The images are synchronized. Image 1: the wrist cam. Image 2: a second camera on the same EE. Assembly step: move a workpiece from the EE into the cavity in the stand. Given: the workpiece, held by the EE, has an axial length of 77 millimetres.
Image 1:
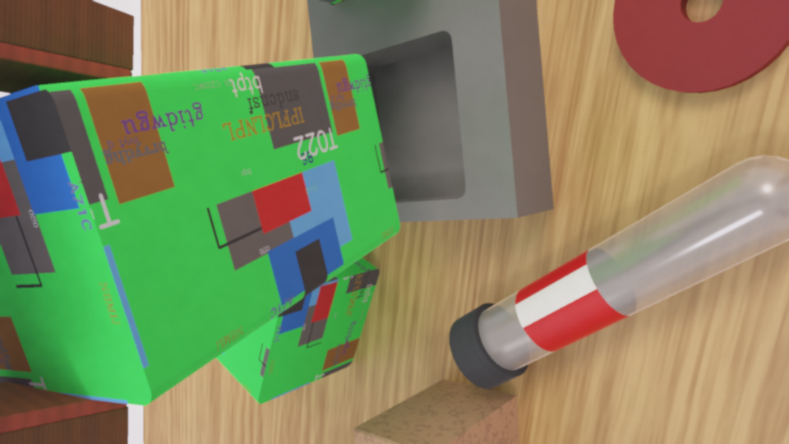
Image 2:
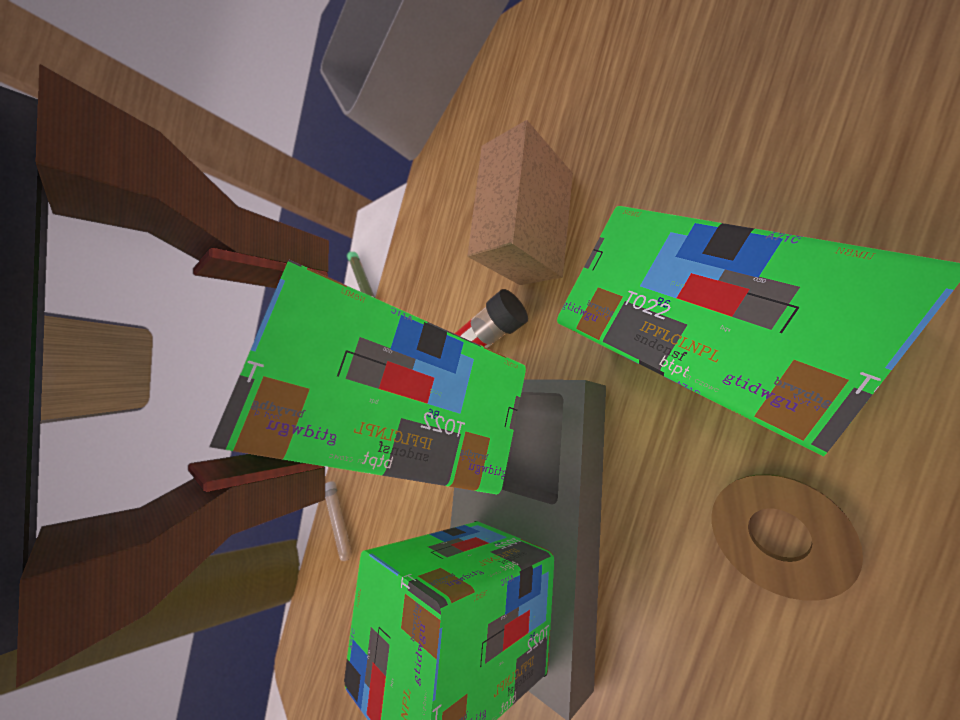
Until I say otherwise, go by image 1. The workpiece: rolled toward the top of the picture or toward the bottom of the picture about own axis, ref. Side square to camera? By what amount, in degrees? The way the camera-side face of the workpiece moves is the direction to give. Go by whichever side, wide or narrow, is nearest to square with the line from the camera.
Down, 8°
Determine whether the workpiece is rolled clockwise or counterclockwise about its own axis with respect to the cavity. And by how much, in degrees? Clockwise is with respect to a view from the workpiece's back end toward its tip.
0°
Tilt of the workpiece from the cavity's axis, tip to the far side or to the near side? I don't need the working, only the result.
Far side
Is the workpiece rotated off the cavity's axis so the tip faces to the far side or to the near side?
Far side
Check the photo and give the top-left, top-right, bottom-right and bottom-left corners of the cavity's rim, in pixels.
x=334, y=63, x=450, y=28, x=466, y=198, x=349, y=205
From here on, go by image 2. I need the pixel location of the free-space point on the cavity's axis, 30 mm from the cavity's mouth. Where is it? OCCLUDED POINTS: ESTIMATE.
x=470, y=441
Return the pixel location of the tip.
x=476, y=422
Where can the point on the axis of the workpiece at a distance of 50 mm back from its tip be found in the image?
x=349, y=384
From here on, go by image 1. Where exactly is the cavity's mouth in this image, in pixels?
x=395, y=125
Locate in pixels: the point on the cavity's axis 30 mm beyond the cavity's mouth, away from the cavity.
x=318, y=125
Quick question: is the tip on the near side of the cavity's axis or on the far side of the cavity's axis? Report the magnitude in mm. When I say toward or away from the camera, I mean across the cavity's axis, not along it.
Far side, 2.7 mm
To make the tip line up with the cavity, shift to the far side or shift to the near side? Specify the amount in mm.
Near side, 2.7 mm
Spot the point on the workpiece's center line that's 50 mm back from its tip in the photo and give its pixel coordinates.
x=156, y=211
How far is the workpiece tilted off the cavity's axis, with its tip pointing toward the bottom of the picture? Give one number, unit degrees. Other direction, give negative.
-9
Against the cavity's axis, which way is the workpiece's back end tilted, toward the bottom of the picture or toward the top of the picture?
Down
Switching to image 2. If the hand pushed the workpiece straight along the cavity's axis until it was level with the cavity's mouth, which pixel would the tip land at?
x=523, y=424
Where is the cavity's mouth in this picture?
x=516, y=441
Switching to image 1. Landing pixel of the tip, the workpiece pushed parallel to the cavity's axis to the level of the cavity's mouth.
x=389, y=153
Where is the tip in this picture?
x=309, y=158
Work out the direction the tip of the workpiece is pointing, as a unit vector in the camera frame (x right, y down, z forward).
[0.45, -0.29, 0.84]
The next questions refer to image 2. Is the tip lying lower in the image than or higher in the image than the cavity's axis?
Higher
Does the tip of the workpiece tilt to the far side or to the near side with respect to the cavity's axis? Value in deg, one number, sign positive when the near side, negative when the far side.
+11
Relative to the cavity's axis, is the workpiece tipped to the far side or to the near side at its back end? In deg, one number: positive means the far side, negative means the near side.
+11
